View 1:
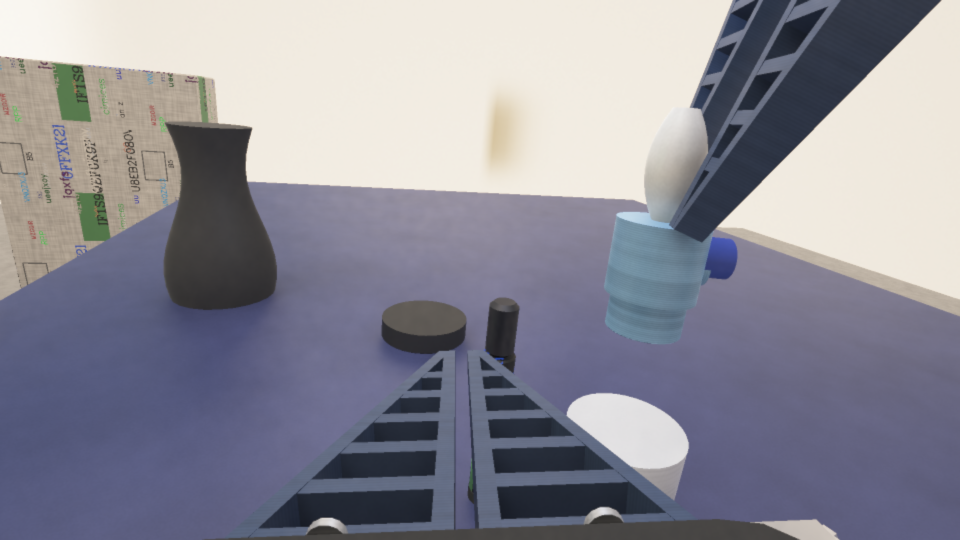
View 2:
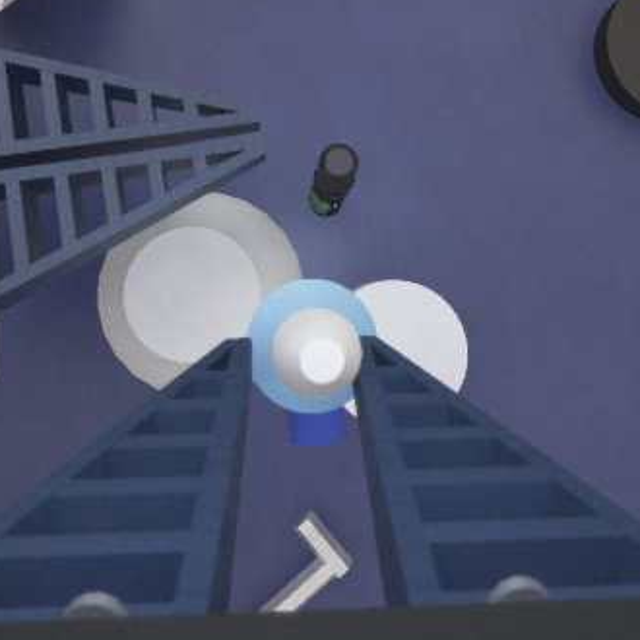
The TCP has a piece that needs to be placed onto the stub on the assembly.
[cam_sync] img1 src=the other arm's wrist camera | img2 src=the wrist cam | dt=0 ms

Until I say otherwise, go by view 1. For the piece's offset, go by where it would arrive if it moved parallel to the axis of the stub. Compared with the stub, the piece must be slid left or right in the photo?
Left

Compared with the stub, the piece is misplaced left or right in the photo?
Right

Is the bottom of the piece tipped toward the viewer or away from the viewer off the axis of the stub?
Toward

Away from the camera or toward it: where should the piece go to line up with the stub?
Away from it

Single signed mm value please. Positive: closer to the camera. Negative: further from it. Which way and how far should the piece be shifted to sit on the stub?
-4
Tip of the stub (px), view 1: (505, 301)
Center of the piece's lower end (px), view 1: (641, 328)
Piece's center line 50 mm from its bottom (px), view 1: (677, 152)
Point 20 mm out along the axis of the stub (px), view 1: (511, 240)
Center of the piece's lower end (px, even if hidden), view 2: (305, 334)
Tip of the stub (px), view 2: (339, 161)
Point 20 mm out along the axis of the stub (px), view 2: (344, 145)
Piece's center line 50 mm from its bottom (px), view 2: (317, 354)
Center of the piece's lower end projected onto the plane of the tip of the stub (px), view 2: (305, 334)
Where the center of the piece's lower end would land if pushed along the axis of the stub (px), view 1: (641, 330)

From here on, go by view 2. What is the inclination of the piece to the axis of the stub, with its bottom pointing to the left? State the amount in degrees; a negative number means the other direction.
+2
